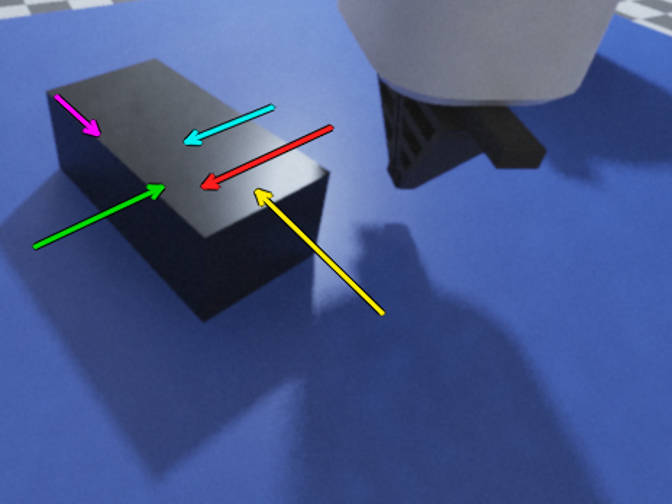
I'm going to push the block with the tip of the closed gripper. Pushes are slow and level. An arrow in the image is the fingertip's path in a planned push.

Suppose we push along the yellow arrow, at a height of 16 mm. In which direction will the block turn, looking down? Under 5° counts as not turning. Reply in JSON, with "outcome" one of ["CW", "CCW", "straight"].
{"outcome": "CCW"}
